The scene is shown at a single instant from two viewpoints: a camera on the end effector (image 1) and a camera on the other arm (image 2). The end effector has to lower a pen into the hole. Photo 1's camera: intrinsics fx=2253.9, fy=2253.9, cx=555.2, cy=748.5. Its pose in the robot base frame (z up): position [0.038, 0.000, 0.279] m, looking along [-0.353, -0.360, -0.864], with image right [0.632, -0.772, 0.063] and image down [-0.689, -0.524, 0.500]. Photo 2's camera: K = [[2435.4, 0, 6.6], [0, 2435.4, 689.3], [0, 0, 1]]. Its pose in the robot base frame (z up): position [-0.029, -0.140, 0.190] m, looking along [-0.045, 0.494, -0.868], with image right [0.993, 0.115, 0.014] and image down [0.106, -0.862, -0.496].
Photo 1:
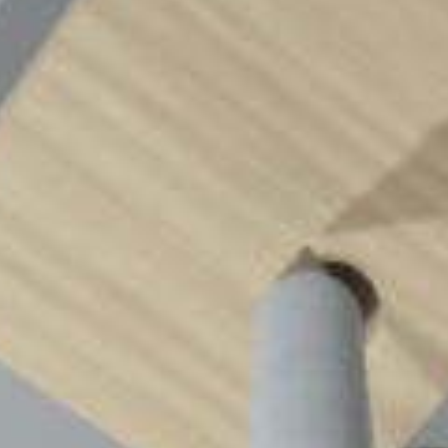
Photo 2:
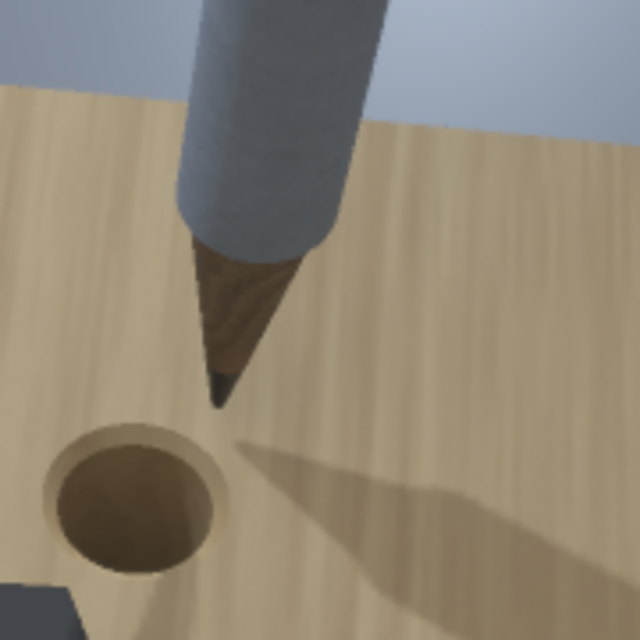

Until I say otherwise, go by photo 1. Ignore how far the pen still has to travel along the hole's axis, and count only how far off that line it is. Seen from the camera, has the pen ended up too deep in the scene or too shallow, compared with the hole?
Too shallow

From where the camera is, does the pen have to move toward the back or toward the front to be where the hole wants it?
back

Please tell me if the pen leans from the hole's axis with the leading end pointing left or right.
left

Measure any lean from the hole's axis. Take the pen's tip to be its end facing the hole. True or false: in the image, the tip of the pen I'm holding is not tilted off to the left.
False

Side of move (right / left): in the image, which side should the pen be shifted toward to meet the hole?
Right

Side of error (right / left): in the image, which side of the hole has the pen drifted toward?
Left
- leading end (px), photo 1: (306, 250)
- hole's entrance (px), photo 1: (329, 313)
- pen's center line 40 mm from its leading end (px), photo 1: (310, 393)
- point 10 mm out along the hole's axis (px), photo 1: (326, 345)
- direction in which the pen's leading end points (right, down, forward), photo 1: [-0.10, -0.50, 0.86]
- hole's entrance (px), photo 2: (135, 499)
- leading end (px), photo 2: (218, 402)
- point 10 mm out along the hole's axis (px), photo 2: (144, 415)
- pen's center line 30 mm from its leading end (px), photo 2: (273, 115)
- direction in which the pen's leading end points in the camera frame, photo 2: [-0.03, 0.46, 0.89]
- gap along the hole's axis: 4 mm
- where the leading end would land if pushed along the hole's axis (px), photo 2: (213, 432)
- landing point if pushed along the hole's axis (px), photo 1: (307, 239)

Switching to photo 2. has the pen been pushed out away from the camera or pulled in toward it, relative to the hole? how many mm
pushed out away from the camera, 7 mm

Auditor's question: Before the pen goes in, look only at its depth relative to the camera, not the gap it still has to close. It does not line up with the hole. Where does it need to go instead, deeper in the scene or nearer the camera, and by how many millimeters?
Nearer the camera, 7 mm
